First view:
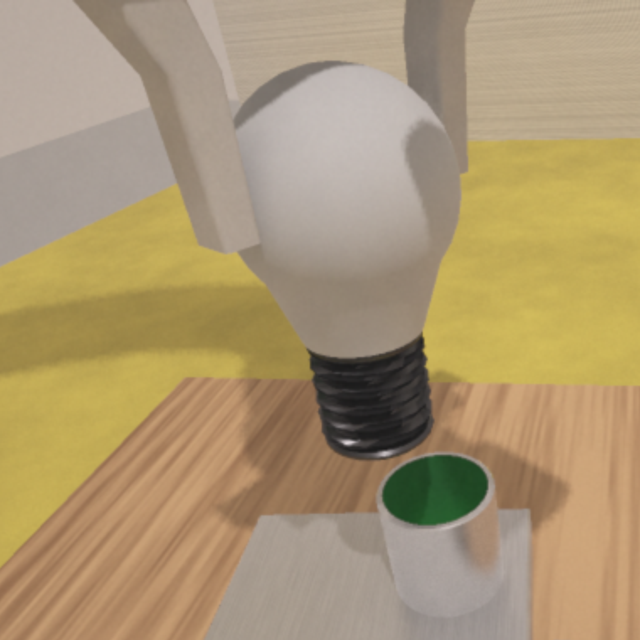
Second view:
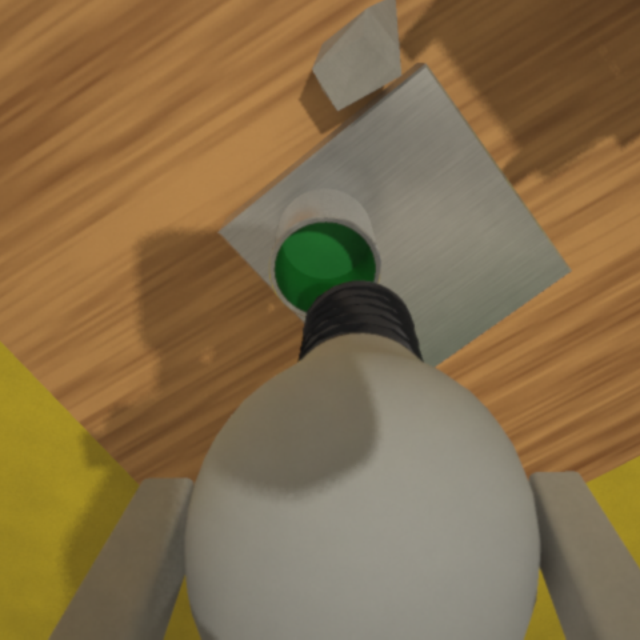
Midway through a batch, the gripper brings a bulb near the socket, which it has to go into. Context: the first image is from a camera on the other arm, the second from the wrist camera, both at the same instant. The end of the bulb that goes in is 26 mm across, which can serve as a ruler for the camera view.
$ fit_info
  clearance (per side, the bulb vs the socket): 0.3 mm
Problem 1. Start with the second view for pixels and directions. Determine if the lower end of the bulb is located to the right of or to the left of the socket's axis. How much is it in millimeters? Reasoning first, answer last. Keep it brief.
Leading end at (359, 328), socket at (325, 270)
Gap along the axis ≈ 19.1 mm
Pushed straight in, it lands at (354, 294)
Its miss has a component of 27.6 px right
Scale that way ≈ 3.8 px/mm
Offset = 27.6 / 3.8 = 7.3 mm
So: Right, 7.3 mm
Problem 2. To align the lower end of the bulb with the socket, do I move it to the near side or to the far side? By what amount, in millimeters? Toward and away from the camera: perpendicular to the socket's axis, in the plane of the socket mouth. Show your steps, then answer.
The second view: leading end at (359, 328), socket at (325, 270)
The first view: leading end at (379, 430), socket at (435, 487)
Let g be the gap along the axis, d the offset away from the second view's camera, and s the offset to the right in the second view
s ≈ 7.2 mm
In the second view it looks 13.7 mm out along the axis: 0.37 g + 0.93 d - 0.06 s = 13.7
In the first view it looks 15.1 mm out along the axis: 0.77 g + 0.47 d - 0.43 s = 15.1
Solving: g = 19.0 mm, d = 7.7 mm
So: Near side, 7.7 mm
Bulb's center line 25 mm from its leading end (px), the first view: (364, 333)
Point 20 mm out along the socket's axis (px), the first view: (423, 421)
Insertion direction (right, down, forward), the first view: [0.11, 0.83, 0.55]
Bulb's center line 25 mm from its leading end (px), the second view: (360, 392)
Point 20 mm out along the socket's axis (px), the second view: (325, 303)
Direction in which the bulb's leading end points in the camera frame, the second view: [-0.01, -0.32, 0.95]
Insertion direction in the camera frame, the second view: [-0.06, -0.32, 0.95]
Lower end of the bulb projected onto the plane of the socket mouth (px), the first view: (392, 493)
